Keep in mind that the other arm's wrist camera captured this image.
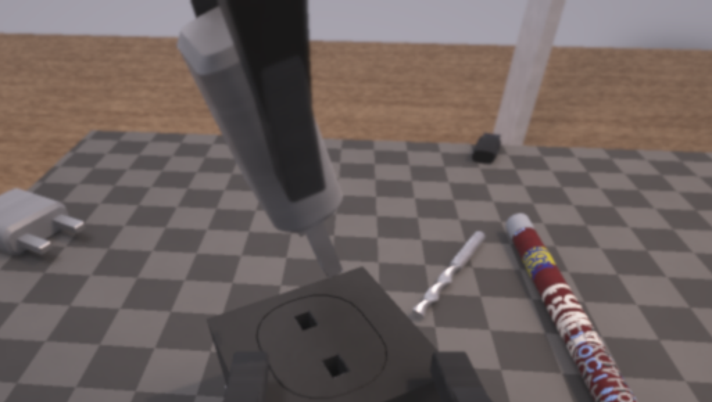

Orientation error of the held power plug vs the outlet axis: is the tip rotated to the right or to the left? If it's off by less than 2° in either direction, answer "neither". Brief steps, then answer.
Tip at [316, 248]
50 mm back along its center line: [228, 49]
If it were straight, that would be at [300, 29]
The difference has a component of 73.3 px to the left
At about 5.25 px/mm, that's 73.3 / 5.25 = 14.0 mm
Its tail end leans asin(14.0 / 50) = 16° that way, so its tip points to the right
So: Right
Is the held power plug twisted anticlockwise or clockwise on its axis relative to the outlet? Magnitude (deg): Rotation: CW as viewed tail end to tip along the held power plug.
4° clockwise
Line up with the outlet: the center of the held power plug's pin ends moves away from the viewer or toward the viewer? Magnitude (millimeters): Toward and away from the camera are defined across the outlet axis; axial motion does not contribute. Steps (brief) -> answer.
Tip at [316, 248], outlet at [319, 341]
Gap along the axis ≈ 35.0 mm
Pushed straight in, it lands at [324, 341]
Its miss has a component of 0.5 px toward the viewer
Scale that way ≈ 2.31 px/mm
Offset = 0.5 / 2.31 = 0.2 mm
So: 0.2 mm away
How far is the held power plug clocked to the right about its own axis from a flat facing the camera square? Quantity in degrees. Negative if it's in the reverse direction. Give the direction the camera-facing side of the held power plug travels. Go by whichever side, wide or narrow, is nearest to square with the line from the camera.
7
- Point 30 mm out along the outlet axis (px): [312, 263]
